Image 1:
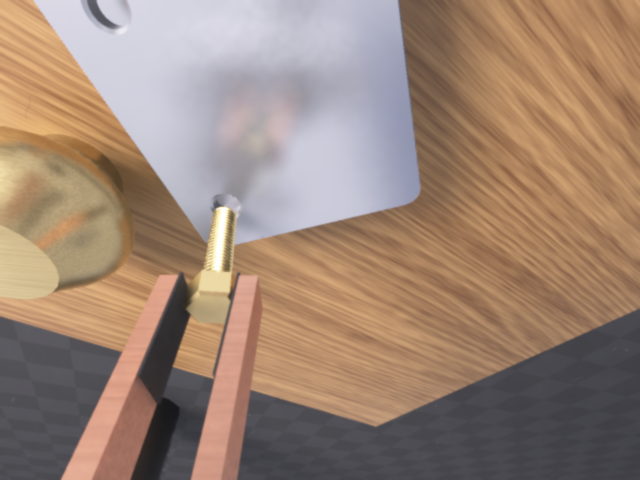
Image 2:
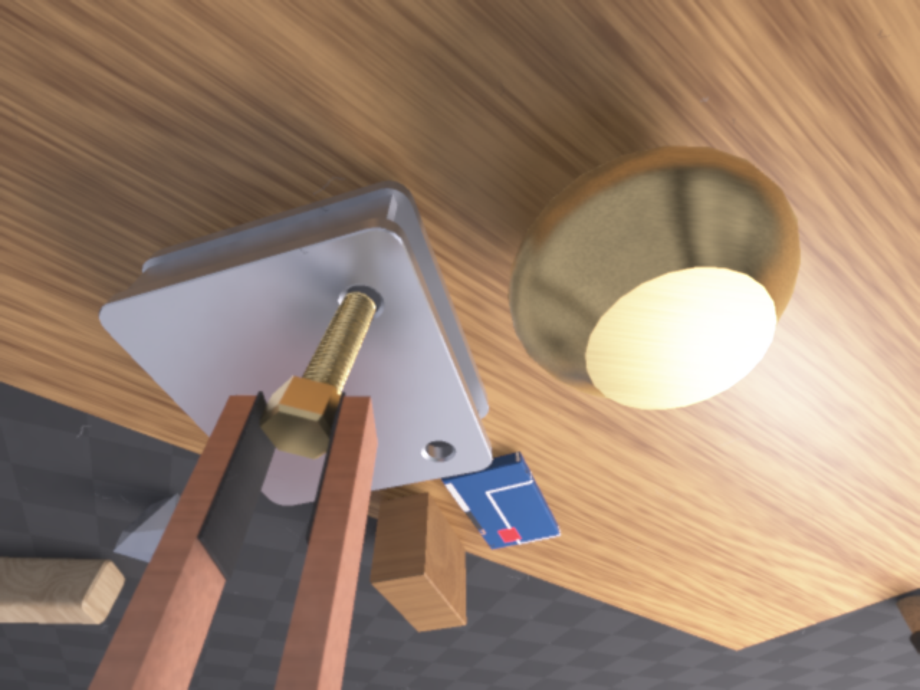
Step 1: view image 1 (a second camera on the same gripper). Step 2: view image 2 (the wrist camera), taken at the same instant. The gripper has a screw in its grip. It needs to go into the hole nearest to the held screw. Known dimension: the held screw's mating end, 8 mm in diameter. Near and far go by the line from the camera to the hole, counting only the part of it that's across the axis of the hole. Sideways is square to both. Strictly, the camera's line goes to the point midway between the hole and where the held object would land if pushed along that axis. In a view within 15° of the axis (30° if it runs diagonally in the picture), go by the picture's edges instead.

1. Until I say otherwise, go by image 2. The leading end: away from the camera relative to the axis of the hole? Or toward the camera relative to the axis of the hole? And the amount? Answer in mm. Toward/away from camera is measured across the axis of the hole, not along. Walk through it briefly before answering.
Image 2: leading end at (359, 305), hole at (361, 303)
Image 1: leading end at (224, 215), hole at (226, 207)
Let g be the gap along the axis, d the offset away from image 2's camera, and s the offset to the right in image 2
s ≈ -0.5 mm
In image 2 it looks 0.7 mm out along the axis: 0.59 g + 0.81 d = 0.7
In image 1 it looks 2.9 mm out along the axis: 0.63 g - 0.77 d + 0.07 s = 2.9
Solving: g = 3.0 mm, d = -1.3 mm
=> toward, 1.3 mm
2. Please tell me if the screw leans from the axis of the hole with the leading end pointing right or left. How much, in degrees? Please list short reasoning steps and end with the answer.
Leading end at (359, 305)
30 mm back along its center line: (314, 399)
If it were straight, that would be at (333, 399)
The difference has a component of 19.0 px left
At about 5.62 px/mm, that's 19.0 / 5.62 = 3.4 mm
Its tail end leans asin(3.4 / 30) = 7° that way, so its leading end points right
=> right, 7°
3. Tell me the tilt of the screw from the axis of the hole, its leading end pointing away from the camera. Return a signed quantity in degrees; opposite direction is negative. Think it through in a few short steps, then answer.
If it were straight, the screw would be seen about 36° from end-on
It's seen about 39° from end-on
Its tail end leans 39 - 36 = 3° away from the camera, so its leading end points toward the camera
=> -3
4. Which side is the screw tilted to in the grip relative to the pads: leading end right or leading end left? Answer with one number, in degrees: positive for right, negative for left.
7
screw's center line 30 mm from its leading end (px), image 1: (215, 283)
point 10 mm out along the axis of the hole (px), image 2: (355, 328)
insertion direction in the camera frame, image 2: [-0.01, -0.64, 0.77]
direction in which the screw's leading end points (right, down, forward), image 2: [0.11, -0.64, 0.76]
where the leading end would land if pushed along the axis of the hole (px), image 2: (361, 298)
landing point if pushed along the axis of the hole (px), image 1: (226, 210)
